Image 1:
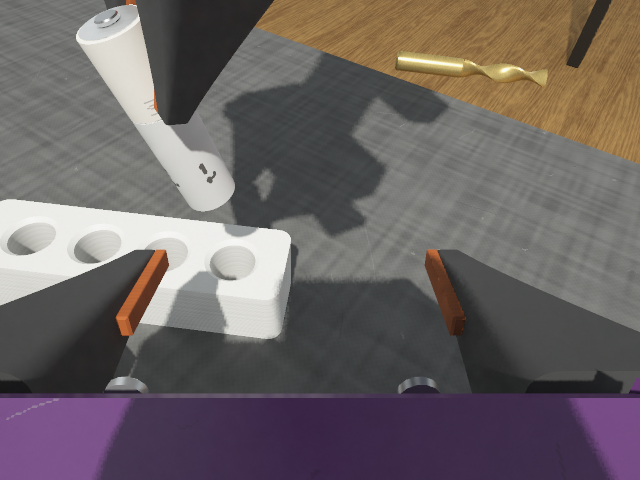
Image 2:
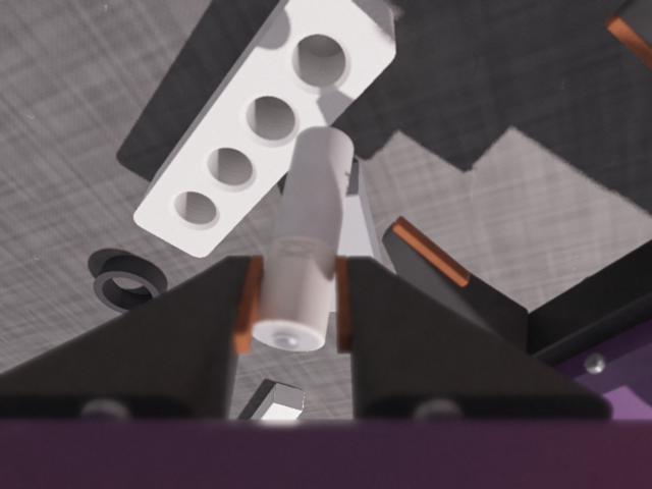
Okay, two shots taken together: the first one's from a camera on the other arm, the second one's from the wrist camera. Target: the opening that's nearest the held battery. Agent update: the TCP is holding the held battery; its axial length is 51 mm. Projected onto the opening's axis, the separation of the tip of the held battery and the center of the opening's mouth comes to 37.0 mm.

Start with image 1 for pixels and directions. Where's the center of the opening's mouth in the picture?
(232, 259)

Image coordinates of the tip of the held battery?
(211, 192)

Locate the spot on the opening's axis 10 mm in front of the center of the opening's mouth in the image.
(229, 240)

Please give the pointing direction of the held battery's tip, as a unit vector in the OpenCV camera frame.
[0.22, 0.59, 0.78]

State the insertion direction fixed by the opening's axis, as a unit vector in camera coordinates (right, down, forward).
[-0.05, 0.67, 0.74]

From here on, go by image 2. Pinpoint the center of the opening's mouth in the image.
(318, 63)

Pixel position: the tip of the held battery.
(324, 145)

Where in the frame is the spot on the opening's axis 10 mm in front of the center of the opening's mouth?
(315, 79)

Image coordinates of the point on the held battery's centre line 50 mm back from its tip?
(287, 338)

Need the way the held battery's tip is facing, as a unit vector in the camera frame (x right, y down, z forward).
[0.14, -0.84, 0.52]

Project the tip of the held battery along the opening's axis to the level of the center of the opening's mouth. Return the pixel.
(333, 78)

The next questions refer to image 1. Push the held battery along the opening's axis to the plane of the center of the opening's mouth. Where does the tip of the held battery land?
(226, 272)

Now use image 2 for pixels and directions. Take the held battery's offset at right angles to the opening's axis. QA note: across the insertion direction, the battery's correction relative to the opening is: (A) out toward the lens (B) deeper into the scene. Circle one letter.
A

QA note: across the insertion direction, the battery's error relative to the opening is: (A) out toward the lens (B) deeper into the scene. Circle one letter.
B

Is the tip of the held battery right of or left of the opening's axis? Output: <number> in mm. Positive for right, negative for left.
4.9

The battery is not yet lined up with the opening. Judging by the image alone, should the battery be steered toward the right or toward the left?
Toward the left

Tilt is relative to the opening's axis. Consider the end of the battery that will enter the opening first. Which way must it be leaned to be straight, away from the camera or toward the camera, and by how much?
Away from the camera, 16°

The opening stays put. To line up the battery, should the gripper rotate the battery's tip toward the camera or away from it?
Rotate the tip 16° away from the camera.
